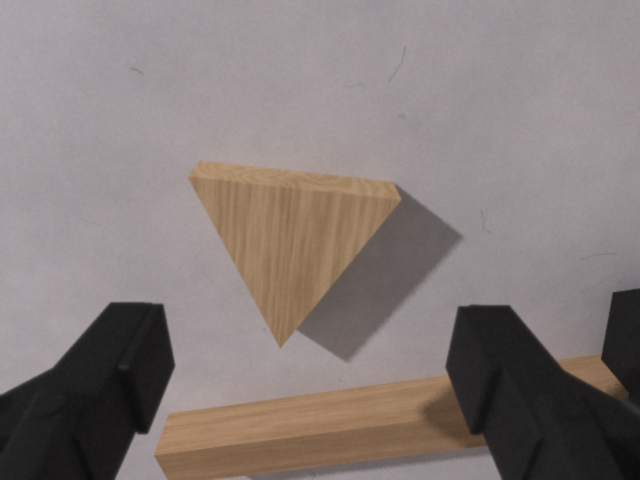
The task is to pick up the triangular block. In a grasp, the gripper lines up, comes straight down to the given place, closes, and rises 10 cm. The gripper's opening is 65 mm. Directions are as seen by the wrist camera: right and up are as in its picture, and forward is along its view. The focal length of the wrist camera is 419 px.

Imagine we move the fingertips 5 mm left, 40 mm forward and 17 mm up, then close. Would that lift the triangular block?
No
